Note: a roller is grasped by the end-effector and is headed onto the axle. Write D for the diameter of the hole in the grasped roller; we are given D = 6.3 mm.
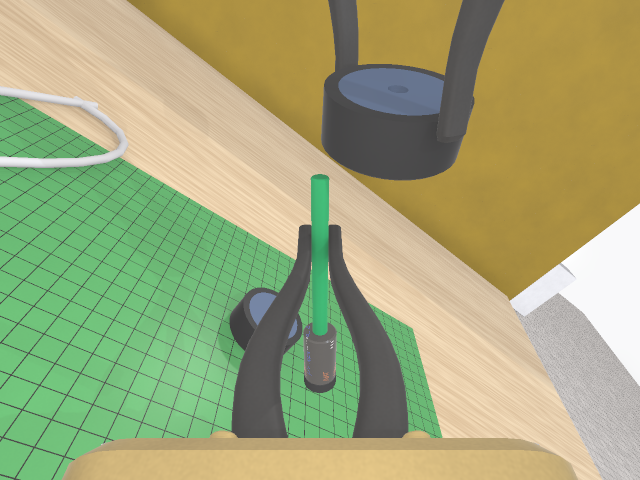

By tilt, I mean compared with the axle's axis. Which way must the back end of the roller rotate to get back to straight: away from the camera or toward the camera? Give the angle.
Away from the camera, 13°

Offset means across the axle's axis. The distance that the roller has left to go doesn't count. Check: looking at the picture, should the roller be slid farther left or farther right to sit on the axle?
Farther left

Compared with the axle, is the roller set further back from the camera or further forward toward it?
Further back

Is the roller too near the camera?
No

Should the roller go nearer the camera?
Yes

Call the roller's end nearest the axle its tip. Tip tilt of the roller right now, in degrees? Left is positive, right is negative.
+4°

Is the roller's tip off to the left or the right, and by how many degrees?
The left, 4°
